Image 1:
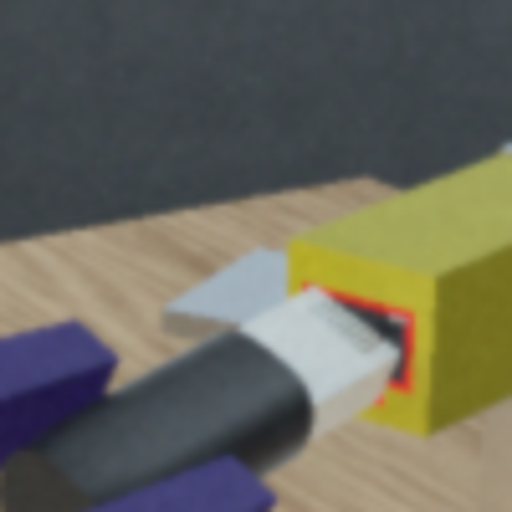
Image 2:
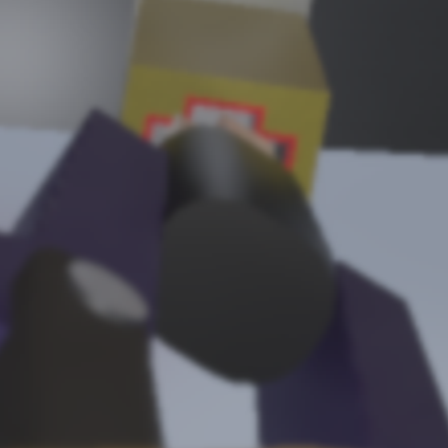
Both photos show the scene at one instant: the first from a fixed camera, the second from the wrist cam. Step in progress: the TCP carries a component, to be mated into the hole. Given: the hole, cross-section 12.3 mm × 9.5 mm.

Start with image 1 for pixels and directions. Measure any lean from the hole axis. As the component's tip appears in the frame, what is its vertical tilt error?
Tip tilted up
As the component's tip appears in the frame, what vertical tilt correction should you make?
Tip tilted down
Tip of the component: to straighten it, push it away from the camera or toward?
Away
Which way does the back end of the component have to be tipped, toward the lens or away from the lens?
Toward the lens
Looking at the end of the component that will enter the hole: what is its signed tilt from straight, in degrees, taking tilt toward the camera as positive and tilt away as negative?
3°
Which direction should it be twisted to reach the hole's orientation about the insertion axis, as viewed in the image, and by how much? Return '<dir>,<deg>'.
counterclockwise,25
